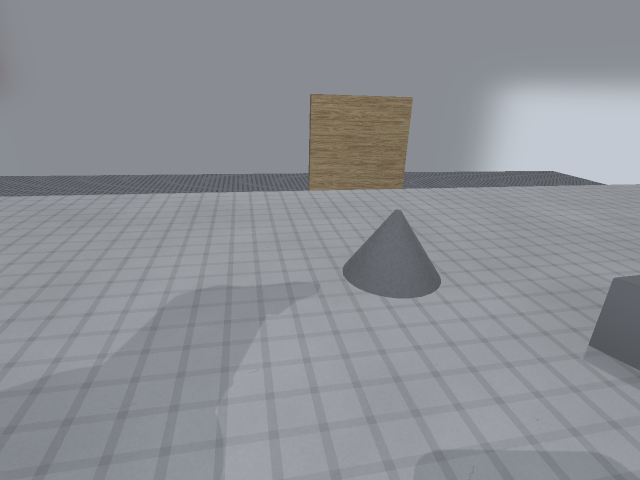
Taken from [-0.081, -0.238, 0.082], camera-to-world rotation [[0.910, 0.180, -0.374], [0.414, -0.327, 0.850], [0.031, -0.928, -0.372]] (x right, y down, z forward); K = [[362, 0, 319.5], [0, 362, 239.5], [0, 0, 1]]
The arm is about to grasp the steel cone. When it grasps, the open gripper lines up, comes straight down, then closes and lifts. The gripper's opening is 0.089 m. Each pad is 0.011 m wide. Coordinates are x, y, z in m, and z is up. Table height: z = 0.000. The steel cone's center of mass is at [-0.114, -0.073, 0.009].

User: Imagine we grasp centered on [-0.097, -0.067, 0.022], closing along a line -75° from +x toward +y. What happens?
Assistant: The fingers miss it, and close on air.
